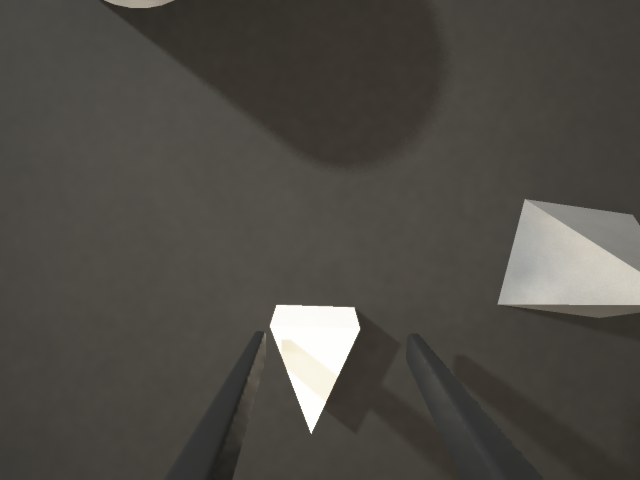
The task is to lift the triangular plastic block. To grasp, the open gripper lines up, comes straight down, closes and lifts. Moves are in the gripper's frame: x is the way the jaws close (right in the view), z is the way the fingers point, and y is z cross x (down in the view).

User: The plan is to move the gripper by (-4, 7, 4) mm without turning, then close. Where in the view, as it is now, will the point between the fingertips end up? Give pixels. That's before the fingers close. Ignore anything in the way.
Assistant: (327, 354)

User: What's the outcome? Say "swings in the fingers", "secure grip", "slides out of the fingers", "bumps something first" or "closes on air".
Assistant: closes on air

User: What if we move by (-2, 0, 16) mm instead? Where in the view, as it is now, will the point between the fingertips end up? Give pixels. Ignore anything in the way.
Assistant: (331, 329)

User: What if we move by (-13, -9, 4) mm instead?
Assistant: (308, 322)
